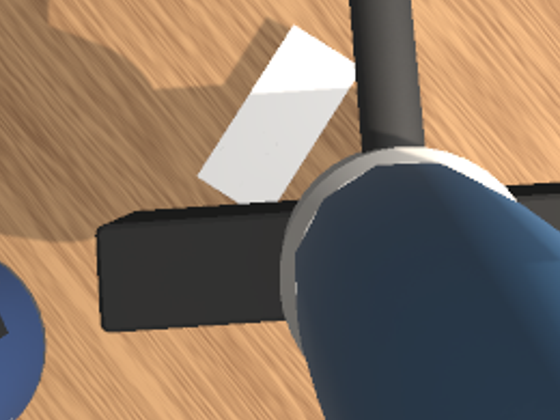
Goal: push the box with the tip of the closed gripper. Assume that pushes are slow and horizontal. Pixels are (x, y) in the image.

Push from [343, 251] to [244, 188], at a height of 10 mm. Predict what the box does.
It slides, and turns clockwise by about 30° (seen from above).
